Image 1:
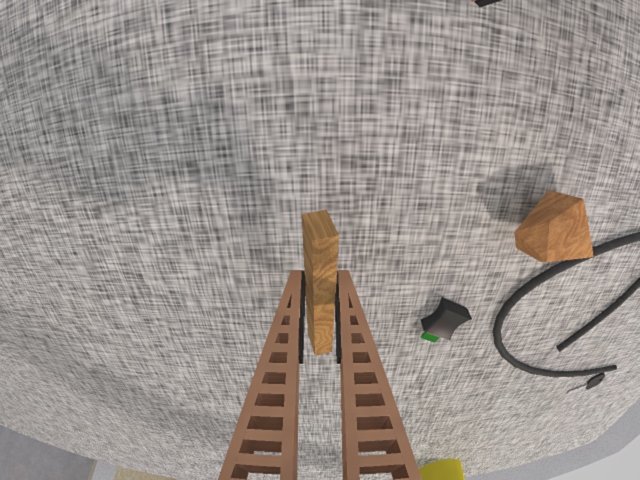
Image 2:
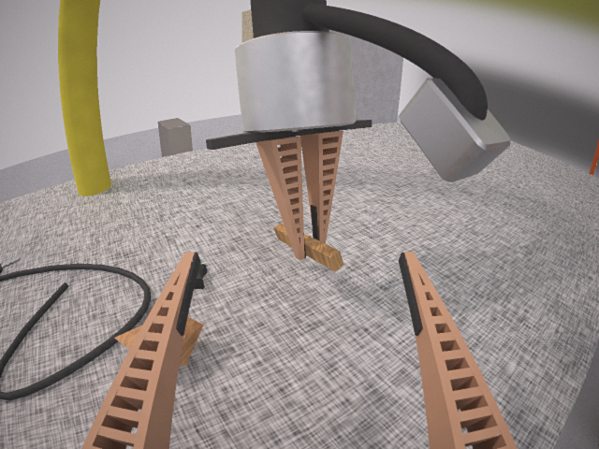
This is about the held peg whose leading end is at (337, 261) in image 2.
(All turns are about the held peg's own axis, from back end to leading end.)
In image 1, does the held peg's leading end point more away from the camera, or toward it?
toward

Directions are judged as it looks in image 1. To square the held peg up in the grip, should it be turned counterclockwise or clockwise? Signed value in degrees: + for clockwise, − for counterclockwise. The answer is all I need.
16.5

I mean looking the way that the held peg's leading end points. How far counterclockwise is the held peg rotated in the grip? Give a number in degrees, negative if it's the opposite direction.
-16.5

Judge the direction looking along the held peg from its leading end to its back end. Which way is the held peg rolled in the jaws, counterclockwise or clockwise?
counterclockwise

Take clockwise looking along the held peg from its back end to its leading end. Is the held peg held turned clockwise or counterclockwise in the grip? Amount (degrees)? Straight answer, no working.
clockwise, 16.5°
